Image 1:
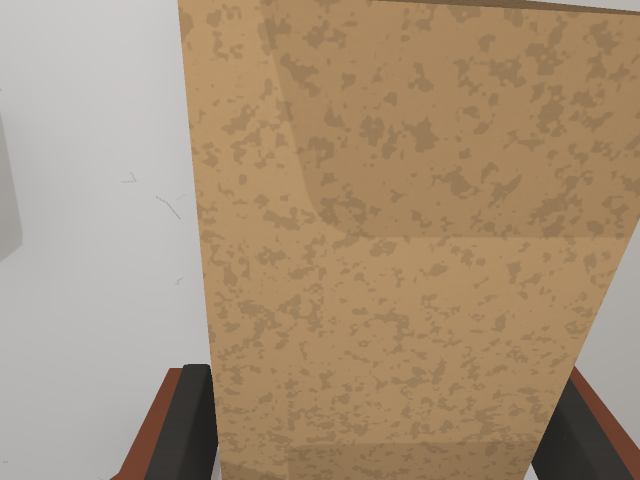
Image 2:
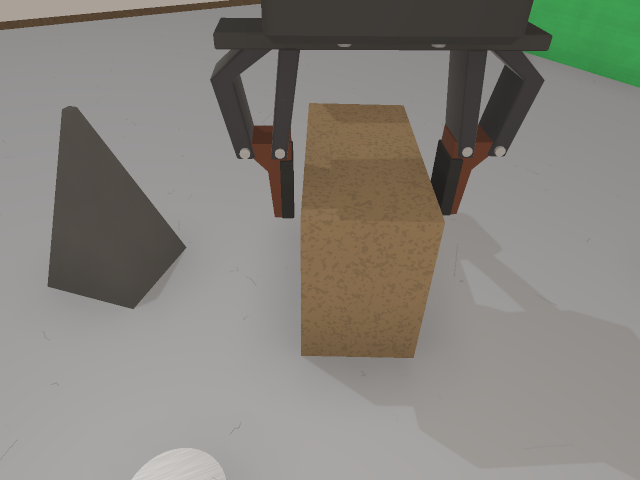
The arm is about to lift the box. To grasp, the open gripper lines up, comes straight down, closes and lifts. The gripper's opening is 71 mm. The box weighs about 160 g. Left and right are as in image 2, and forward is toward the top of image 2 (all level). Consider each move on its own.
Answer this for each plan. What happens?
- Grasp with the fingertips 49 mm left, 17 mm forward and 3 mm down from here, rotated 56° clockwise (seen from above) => A finger hits the box on the way in.
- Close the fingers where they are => It's held firmly, and lifts cleanly.
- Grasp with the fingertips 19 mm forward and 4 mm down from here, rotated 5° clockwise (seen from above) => It's held firmly, and lifts cleanly.
